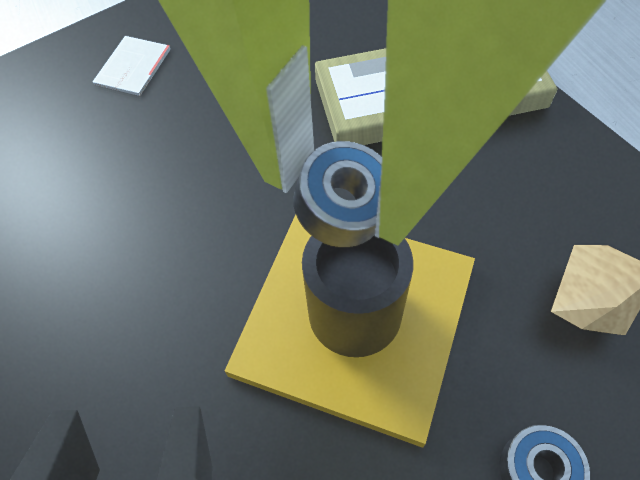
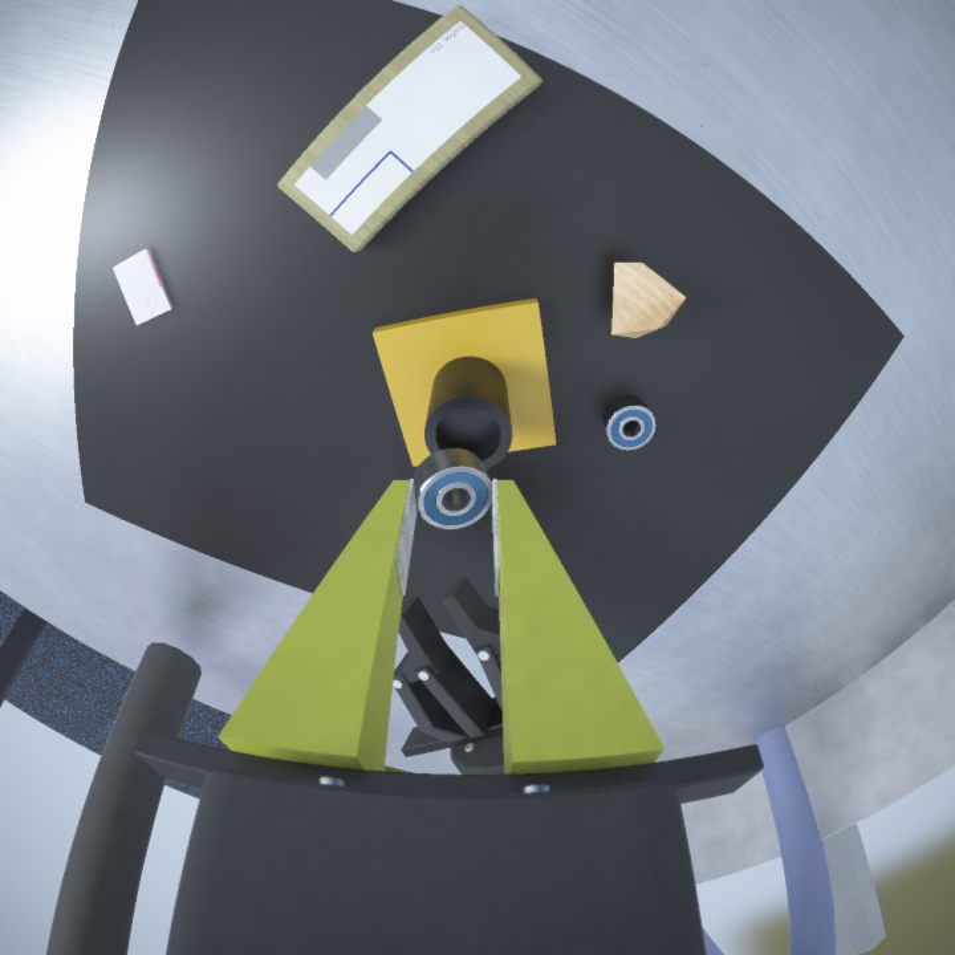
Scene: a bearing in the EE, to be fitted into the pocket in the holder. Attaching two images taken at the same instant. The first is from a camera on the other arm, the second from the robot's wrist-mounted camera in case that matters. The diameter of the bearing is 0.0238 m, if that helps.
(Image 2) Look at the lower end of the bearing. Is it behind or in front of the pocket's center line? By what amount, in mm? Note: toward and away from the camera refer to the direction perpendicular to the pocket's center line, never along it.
0 mm

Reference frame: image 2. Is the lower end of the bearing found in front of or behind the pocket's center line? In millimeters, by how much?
0 mm

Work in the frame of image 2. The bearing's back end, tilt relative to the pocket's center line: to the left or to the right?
Right

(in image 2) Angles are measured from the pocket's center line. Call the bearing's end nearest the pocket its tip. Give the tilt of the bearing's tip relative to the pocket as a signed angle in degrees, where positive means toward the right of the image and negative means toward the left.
-13.8°

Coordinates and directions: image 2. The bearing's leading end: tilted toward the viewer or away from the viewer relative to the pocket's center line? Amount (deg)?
1.9° away
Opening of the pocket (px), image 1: [357, 261]
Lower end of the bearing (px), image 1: [339, 203]
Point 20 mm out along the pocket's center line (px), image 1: [359, 226]
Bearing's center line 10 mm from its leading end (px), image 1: [348, 184]
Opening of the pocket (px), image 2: [468, 436]
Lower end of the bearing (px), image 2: [449, 479]
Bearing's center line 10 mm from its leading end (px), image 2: [455, 498]
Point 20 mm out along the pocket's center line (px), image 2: [467, 468]
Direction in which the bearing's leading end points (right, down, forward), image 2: [-0.24, -0.56, 0.79]
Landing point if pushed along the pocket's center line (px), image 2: [452, 436]
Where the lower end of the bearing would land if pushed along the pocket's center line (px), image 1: [340, 253]

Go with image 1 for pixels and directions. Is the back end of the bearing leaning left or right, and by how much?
Right, 12.7°

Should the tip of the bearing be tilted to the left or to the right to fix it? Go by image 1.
The tip should be tilted to the right.

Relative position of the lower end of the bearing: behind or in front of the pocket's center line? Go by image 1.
Behind

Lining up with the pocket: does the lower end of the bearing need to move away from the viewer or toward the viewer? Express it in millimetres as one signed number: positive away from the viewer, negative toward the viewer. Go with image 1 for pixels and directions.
-3
